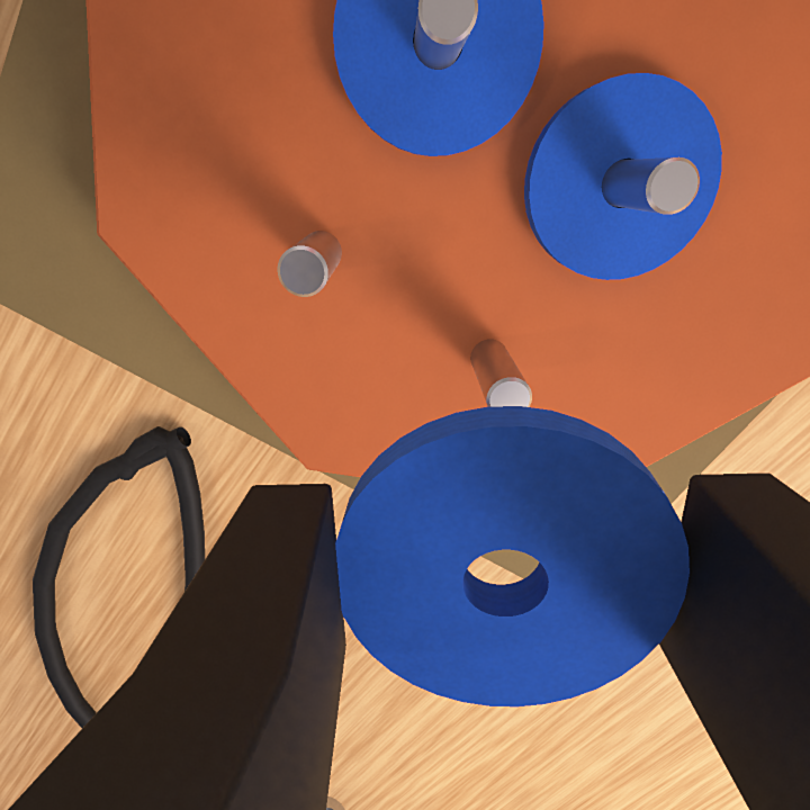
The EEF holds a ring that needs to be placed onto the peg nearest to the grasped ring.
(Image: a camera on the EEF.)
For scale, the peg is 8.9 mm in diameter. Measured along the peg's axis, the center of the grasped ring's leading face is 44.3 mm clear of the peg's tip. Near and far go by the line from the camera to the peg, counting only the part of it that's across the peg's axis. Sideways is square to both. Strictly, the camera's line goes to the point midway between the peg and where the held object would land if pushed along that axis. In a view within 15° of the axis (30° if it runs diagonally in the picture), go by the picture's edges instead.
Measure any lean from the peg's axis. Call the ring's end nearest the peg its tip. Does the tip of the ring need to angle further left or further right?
Further left
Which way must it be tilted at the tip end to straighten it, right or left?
left
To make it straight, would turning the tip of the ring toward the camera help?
Yes
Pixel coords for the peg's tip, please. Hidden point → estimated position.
[509, 399]
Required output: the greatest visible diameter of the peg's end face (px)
41
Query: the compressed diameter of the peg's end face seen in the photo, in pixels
36
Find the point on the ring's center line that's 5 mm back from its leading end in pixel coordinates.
[505, 582]
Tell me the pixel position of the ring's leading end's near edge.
[444, 415]
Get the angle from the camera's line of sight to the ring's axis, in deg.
39
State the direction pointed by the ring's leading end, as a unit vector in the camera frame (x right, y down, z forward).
[0.07, -0.39, 0.92]
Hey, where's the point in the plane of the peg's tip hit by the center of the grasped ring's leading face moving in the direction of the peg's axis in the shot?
[461, 405]
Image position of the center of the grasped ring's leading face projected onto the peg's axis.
[580, 544]
